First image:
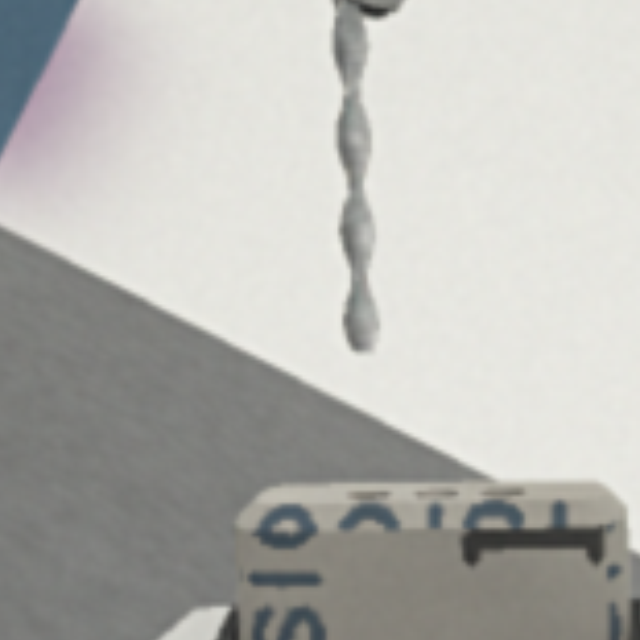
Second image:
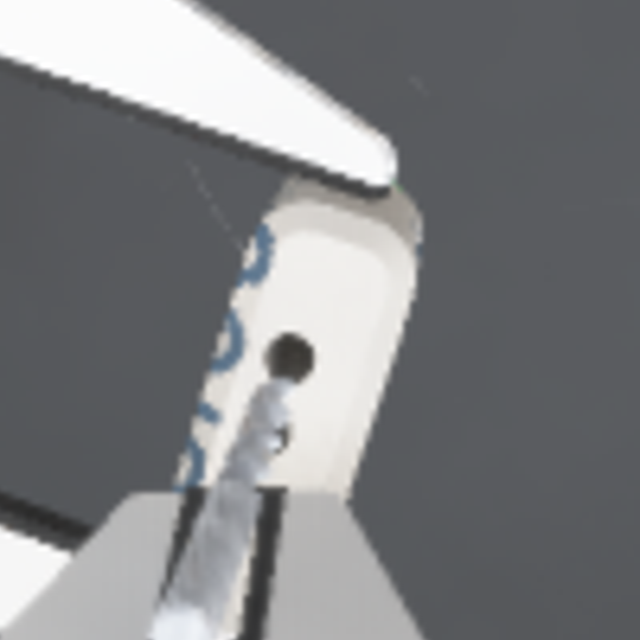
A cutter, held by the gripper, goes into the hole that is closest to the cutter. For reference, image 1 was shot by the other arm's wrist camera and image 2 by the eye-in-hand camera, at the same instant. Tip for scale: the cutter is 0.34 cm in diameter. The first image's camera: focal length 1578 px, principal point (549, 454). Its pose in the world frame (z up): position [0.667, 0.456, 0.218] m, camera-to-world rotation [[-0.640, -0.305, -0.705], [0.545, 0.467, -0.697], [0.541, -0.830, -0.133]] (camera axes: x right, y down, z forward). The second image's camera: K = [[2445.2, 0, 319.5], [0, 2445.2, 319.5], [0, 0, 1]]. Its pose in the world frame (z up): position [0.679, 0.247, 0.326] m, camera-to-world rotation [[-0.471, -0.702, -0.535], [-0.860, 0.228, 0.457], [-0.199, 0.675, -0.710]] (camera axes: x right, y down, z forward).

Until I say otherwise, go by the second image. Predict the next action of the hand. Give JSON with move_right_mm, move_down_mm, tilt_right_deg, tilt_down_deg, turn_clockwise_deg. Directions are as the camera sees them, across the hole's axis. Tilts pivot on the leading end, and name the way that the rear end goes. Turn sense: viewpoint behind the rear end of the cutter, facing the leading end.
{"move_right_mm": 0.0, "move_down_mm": 0.1, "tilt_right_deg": 0, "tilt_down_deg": 0, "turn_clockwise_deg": 0}
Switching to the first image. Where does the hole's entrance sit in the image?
(369, 494)
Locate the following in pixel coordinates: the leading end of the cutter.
(362, 351)
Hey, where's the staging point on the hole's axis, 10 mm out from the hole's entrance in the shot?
(365, 391)
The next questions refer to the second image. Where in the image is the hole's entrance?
(289, 359)
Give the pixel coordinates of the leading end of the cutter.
(276, 392)
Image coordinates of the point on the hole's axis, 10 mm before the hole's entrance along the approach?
(280, 383)
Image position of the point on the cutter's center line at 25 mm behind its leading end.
(246, 469)
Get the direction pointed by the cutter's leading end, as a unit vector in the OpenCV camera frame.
[0.06, -0.18, 0.98]
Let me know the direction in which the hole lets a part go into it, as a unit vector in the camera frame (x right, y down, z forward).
[0.06, -0.18, 0.98]
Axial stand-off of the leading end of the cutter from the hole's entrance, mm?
13.9 mm
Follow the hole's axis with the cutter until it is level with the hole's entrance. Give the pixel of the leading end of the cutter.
(289, 357)
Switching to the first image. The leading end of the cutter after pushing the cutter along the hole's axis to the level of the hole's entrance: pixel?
(368, 494)
